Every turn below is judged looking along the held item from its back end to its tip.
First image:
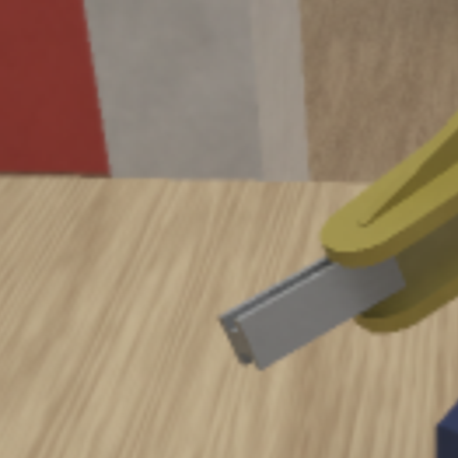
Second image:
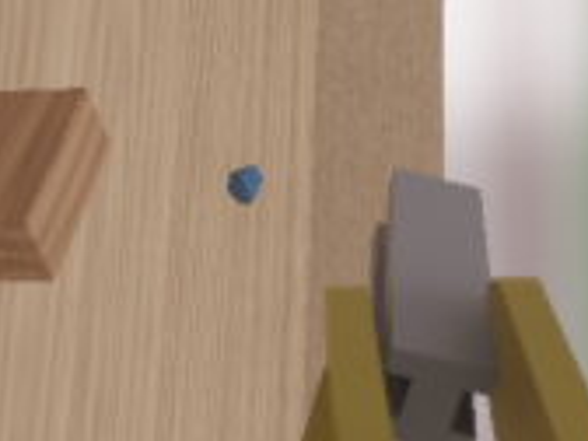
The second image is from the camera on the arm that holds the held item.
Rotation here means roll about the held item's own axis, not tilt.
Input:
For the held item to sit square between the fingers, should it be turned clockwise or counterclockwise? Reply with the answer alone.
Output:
counterclockwise
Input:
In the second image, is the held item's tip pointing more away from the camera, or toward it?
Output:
away
